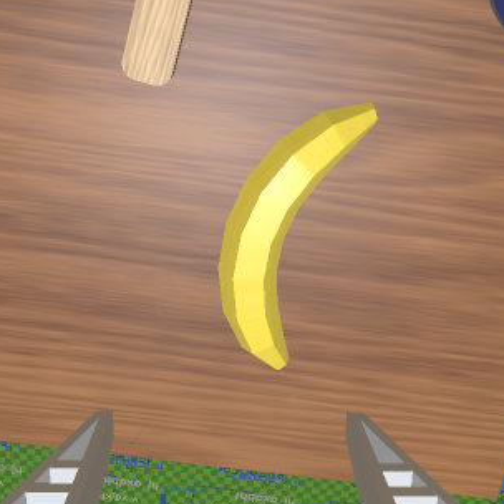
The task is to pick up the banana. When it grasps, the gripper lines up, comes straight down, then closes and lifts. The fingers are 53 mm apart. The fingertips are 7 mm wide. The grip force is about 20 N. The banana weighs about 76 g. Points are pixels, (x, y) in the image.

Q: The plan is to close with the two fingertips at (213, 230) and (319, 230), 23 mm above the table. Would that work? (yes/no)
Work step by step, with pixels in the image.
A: Way in: clear.
The fingers overlap it by 4 mm from their tips.
They meet a corner or a slope.
That's too steep for friction to hold.
Answer: no
